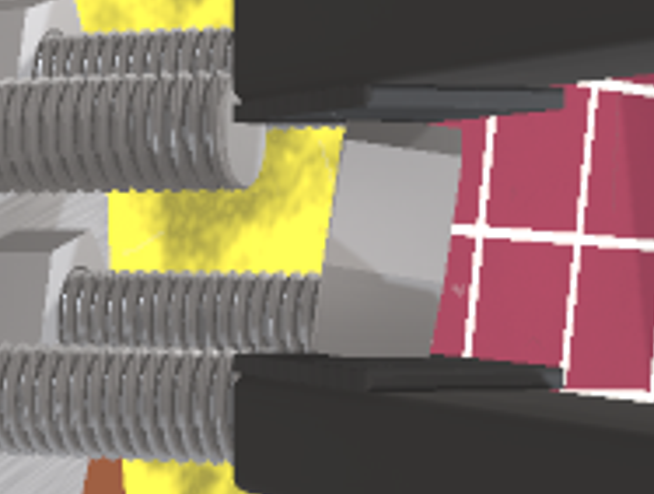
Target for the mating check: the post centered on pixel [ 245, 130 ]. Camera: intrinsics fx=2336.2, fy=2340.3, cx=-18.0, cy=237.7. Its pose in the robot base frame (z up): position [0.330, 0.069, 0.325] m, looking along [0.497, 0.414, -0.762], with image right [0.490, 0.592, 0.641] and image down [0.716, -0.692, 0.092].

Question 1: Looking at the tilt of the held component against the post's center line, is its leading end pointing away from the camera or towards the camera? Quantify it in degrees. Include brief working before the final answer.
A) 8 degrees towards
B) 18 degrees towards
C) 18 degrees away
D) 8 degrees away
If it were straight, the held component would be seen about 71° from end-on
It's seen about 89° from end-on
Its back end leans 89 - 71 = 18° away from the camera, so its leading end points towards the camera
Answer: B

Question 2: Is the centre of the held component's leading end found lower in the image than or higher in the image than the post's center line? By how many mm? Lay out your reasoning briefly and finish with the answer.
Leading end at (328, 230), post at (245, 130)
Gap along the axis ≈ 13.6 mm
Pushed straight on, it lands at (187, 230)
Its miss has a component of 99.2 px down in the image
Scale that way ≈ 10.64 px/mm
Offset = 99.2 / 10.64 = 9.3 mm
Answer: lower, 9.3 mm

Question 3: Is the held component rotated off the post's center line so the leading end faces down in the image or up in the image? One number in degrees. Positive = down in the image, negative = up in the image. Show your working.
Leading end at (328, 230)
10 mm back along its center line: (442, 247)
If it were straight, that would be at (438, 230)
The difference has a component of 18.6 px down in the image
At about 11.46 px/mm, that's 18.6 / 11.46 = 1.6 mm
Its back end leans asin(1.6 / 10) = 9° that way, so its leading end points up in the image
Answer: -9

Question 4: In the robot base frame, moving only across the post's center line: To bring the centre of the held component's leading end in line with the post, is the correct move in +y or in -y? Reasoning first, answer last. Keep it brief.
Move down in the image ≈ -9.3 mm, along [0.73, -0.67, 0.08]
Move away from the camera ≈ 15.1 mm, along [0.65, 0.66, -0.38]
y: -9.3 × -0.67 + 15.1 × 0.66 = 16.2 mm
Answer: +y

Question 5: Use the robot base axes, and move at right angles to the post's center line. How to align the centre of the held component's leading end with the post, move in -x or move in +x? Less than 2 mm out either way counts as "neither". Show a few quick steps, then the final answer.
Move down in the image ≈ -9.3 mm, along [0.73, -0.67, 0.08]
Move away from the camera ≈ 15.1 mm, along [0.65, 0.66, -0.38]
x: -9.3 × 0.73 + 15.1 × 0.65 = 3.0 mm
Answer: +x

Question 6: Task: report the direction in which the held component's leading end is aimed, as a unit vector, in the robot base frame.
[-0.51, -0.41, -0.76]

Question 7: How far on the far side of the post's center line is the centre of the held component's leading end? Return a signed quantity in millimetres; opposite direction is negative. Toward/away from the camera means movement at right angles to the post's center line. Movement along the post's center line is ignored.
-15.1

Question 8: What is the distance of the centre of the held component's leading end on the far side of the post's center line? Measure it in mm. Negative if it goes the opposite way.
-15.1

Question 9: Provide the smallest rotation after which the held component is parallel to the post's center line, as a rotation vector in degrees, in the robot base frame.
[7, -18, 5]

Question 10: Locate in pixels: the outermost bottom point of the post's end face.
(246, 189)

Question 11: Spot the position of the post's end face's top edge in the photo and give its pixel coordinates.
(245, 71)

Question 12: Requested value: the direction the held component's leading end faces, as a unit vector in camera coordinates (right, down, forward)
[-0.98, -0.15, 0.16]

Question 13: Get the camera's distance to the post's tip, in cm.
22.8 cm
